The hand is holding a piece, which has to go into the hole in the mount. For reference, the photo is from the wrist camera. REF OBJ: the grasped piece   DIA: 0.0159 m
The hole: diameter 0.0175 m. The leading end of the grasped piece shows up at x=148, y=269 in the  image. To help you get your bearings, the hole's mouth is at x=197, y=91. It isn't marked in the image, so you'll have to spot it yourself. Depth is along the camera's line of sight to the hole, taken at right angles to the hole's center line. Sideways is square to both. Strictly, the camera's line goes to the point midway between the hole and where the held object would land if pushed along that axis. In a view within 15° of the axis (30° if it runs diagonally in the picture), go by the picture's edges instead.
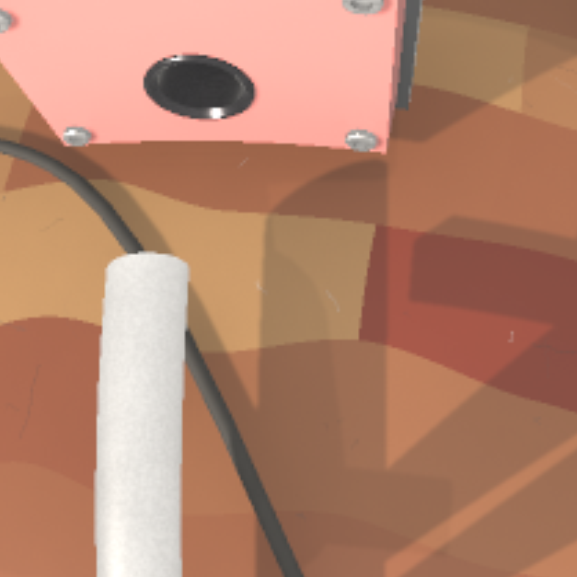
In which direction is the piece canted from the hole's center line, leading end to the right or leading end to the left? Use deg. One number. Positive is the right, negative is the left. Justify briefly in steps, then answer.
Leading end at x=148, y=269
50 mm back along its center line: x=138, y=525
If it were straight, that would be at x=102, y=524
The difference has a component of 35.2 px to the right
At about 5.32 px/mm, that's 35.2 / 5.32 = 6.6 mm
Its tail end leans asin(6.6 / 50) = 8° that way, so its leading end points to the left
Answer: -8
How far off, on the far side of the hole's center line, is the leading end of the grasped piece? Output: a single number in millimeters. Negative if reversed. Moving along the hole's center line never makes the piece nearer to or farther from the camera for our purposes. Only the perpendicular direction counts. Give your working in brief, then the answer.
Leading end at x=148, y=269, hole at x=197, y=91
Gap along the axis ≈ 41.5 mm
Pushed straight in, it lands at x=194, y=101
Its miss has a component of 10.6 px further from the camera
Scale that way ≈ 2.62 px/mm
Offset = 10.6 / 2.62 = 4.0 mm
Answer: 4.0
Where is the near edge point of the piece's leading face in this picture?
x=151, y=252
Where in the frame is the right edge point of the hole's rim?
x=239, y=100
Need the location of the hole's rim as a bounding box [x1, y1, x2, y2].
[156, 66, 240, 113]
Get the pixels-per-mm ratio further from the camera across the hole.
2.7
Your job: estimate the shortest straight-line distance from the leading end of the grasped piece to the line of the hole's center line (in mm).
4.0 mm
